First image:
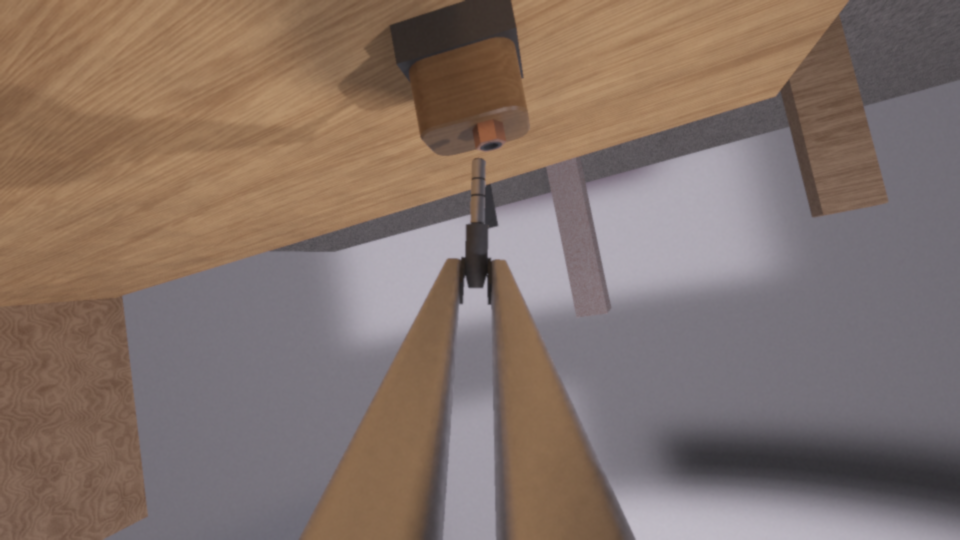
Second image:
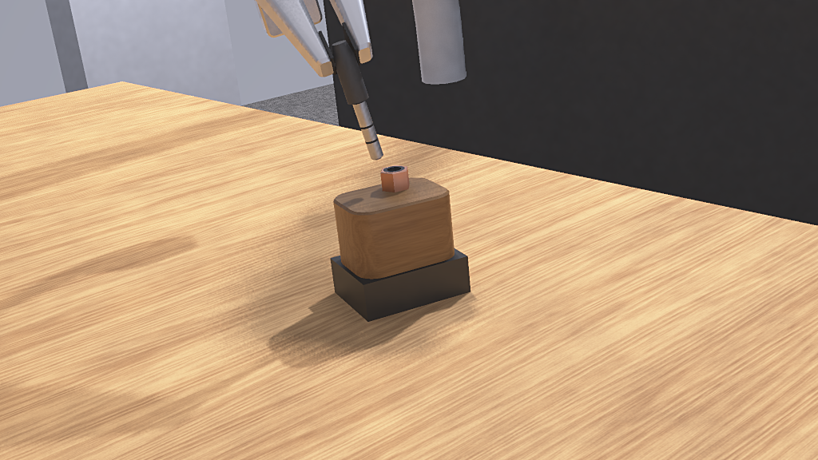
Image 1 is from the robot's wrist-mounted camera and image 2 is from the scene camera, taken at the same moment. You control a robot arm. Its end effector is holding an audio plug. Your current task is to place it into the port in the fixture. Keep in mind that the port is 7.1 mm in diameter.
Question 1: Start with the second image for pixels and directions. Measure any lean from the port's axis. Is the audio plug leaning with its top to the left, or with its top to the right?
Top to the left
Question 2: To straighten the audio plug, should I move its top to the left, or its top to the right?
Top to the right
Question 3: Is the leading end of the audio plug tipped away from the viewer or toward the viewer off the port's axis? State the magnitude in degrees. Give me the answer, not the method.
3 degrees away
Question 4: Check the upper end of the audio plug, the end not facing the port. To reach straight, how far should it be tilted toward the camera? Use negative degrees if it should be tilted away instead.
-3°
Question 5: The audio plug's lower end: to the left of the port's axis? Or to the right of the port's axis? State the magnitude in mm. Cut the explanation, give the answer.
7 mm left
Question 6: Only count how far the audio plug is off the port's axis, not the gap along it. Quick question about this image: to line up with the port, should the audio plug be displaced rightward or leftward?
It should be displaced rightward.
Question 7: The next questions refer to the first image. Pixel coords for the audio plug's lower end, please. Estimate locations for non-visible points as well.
(478, 159)
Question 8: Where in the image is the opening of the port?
(491, 146)
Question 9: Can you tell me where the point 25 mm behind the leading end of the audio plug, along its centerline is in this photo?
(477, 214)
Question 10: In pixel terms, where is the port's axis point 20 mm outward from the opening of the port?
(499, 188)
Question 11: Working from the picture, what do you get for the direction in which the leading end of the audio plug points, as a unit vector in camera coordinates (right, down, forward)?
[0.02, -1.00, 0.07]
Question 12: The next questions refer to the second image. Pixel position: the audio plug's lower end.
(377, 158)
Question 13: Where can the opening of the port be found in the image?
(394, 169)
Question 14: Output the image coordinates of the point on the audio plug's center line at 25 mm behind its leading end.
(361, 110)
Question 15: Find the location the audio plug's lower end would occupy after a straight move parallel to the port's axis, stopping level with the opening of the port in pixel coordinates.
(379, 170)
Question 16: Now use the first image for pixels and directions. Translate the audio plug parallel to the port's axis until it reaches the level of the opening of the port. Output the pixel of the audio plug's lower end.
(476, 146)
